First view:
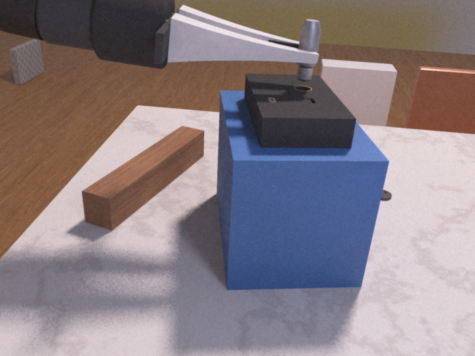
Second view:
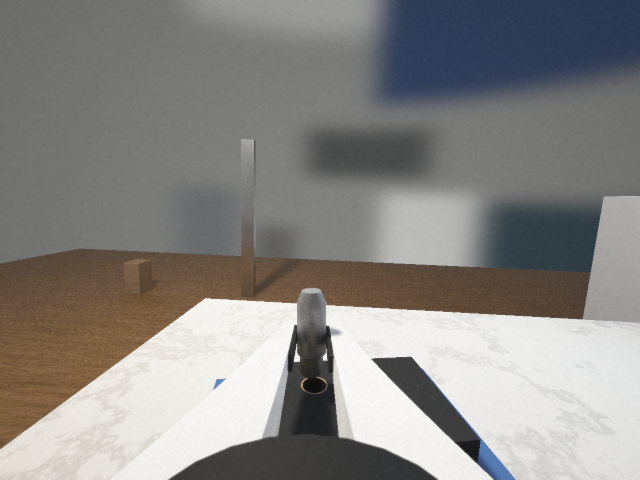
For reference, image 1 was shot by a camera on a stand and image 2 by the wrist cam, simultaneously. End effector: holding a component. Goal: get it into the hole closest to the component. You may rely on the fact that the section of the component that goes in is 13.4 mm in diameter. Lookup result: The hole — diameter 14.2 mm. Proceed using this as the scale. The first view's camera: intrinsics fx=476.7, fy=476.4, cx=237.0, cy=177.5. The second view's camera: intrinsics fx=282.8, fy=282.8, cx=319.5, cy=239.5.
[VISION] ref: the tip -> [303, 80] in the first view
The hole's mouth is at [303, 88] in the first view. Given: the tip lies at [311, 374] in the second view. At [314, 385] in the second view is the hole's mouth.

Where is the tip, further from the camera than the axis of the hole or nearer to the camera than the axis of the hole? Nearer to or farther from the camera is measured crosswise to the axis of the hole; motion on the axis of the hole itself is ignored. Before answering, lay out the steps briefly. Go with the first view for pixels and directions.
The first view: tip at [303, 80], hole at [303, 88]
The second view: tip at [311, 374], hole at [314, 385]
Let g be the gap along the axis, d the offset away from the first view's camera, and s the offset to the right in the first view
s ≈ -0.3 mm
In the first view it looks 7.2 mm out along the axis: 0.96 g + 0.29 d = 7.2
In the second view it looks -1.9 mm across the axis (right is positive): -0.99 d + 0.11 s = -1.9
Solving: g = 6.9 mm, d = 1.9 mm
Answer: further
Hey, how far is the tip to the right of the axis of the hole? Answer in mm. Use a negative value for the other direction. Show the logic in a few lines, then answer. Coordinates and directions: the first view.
Tip at [303, 80], hole at [303, 88]
Gap along the axis ≈ 7.0 mm
Pushed straight in, it lands at [302, 87]
Its miss has a component of 0.3 px to the left
Scale that way ≈ 1.14 px/mm
Offset = 0.3 / 1.14 = 0.3 mm
Answer: -0.3
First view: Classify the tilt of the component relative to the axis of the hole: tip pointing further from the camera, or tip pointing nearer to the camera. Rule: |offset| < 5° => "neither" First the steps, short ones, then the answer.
If it were straight, the component would be seen about 74° from end-on
It's seen about 76° from end-on
Its rear end leans 76 - 74 = 2° further from the camera, so its tip points nearer to the camera
Answer: neither
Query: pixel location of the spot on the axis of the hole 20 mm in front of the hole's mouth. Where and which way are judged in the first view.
[305, 66]
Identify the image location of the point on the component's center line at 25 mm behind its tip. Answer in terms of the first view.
[307, 51]
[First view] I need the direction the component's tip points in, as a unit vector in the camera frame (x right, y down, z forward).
[-0.08, 0.89, 0.44]
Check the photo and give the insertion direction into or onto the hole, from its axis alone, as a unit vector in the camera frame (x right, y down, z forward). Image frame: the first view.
[-0.05, 0.88, 0.47]
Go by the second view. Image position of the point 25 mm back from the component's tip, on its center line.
[311, 333]
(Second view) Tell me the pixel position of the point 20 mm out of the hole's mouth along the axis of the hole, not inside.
[315, 353]
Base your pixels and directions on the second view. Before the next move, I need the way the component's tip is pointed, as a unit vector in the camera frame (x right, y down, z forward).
[0.00, 0.99, 0.11]
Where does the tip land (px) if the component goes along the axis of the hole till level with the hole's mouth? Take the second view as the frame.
[311, 385]
